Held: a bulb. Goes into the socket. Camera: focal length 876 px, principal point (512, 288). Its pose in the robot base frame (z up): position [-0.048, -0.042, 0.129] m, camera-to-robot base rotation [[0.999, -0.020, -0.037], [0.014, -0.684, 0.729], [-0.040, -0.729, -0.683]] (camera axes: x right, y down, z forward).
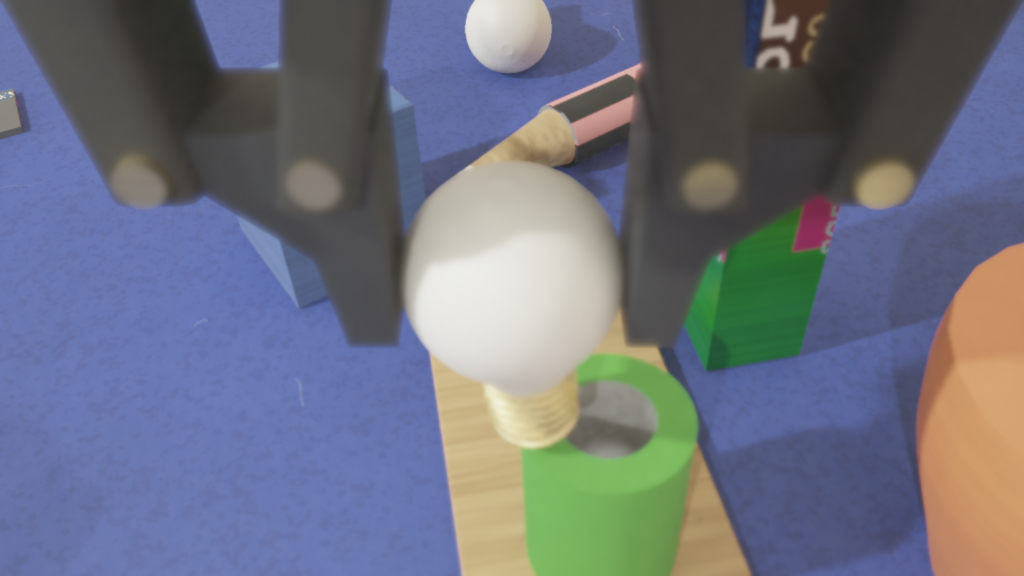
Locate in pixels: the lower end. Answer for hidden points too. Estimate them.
(534, 411)
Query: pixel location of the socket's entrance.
(607, 418)
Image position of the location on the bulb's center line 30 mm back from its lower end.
(508, 252)
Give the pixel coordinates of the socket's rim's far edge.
(606, 380)
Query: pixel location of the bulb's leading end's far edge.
(536, 375)
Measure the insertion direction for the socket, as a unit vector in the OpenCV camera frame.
[0.04, 0.73, 0.68]
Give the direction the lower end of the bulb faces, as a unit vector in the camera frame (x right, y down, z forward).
[0.11, 0.67, 0.73]
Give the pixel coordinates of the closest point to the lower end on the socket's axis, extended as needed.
(608, 403)
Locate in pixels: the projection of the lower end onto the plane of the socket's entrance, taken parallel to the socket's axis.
(535, 426)
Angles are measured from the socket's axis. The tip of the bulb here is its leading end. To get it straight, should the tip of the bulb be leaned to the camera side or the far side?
Lean it 5° to the camera side.
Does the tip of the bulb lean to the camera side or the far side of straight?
It leans to the far side, by 5°.
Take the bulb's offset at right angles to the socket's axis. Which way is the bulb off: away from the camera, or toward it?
toward
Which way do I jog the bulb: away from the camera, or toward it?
away
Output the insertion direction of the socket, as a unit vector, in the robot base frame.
[0.00, 0.00, -1.00]
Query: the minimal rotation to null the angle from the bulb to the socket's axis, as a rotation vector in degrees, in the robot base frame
[-5, 4, 0]
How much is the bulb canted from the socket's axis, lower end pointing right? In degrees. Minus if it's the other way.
4
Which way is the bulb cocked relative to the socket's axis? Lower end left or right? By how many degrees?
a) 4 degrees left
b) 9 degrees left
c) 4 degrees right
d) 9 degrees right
c
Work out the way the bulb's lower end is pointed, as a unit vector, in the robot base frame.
[0.07, 0.08, -0.99]
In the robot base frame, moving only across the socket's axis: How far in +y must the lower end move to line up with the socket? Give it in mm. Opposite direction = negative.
1
